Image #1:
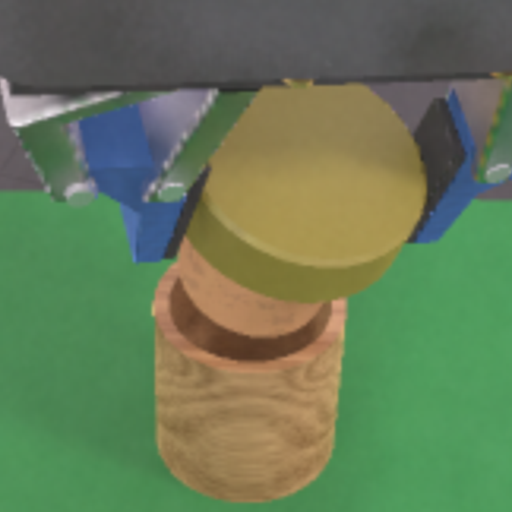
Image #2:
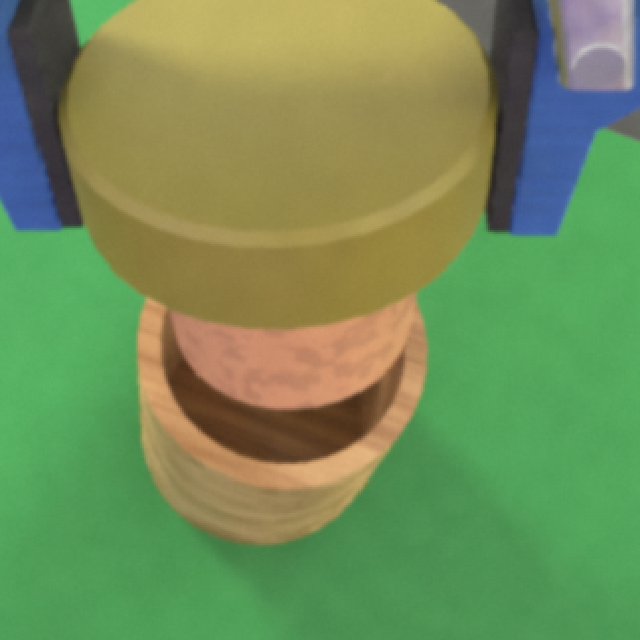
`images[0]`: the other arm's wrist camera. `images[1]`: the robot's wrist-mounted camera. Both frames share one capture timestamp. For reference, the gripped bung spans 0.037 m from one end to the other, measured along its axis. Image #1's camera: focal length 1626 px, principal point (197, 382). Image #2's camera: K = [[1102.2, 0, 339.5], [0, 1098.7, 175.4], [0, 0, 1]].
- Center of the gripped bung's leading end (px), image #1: (252, 270)
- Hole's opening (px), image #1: (250, 303)
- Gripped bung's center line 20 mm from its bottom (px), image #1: (281, 211)
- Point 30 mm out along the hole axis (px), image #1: (254, 185)
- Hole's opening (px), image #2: (284, 341)
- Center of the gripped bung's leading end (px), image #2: (293, 307)
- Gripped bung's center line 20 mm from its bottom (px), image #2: (286, 194)
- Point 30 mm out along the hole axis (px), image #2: (312, 246)
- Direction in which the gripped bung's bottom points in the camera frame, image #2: [0.01, 0.71, 0.70]
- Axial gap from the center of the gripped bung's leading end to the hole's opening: 10 mm
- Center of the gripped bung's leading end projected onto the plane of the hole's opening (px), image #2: (285, 334)
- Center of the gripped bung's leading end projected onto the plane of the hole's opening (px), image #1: (251, 306)

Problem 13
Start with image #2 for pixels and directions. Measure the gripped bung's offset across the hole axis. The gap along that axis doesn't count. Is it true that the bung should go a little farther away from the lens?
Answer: No

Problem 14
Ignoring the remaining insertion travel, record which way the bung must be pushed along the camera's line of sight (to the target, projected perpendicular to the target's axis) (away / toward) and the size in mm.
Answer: Toward, 1 mm

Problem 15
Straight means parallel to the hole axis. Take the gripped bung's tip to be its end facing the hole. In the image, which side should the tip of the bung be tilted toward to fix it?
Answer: Left

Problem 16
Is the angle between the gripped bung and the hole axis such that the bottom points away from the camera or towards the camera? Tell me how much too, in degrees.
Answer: 15° towards

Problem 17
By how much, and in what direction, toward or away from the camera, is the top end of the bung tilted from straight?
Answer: 15° away from the camera
